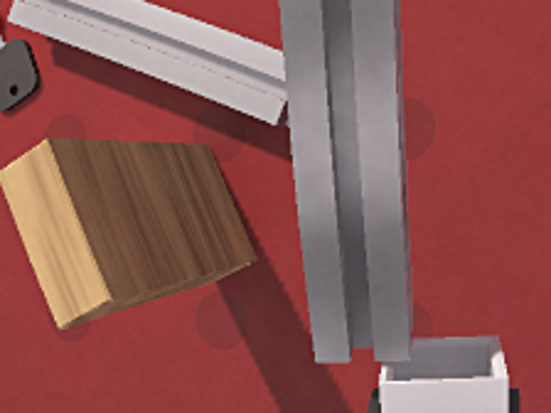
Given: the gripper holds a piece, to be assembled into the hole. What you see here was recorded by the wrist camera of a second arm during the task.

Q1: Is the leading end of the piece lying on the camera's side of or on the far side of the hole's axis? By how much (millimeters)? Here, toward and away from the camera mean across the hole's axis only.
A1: 2.0 mm to the far side

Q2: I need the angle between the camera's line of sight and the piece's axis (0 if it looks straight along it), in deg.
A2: 60

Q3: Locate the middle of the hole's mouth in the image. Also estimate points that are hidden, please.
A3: (442, 358)

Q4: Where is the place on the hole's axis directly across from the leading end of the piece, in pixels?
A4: (441, 336)

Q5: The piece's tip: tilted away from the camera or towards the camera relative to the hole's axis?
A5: away

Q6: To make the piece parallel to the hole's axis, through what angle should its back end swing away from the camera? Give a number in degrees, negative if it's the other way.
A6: 11

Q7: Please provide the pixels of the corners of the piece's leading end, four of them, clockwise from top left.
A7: (327, 316), (413, 313), (410, 360), (315, 362)

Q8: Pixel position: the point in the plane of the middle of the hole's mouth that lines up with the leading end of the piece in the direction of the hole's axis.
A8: (368, 358)

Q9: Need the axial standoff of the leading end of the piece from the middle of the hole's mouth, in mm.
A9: 5.1
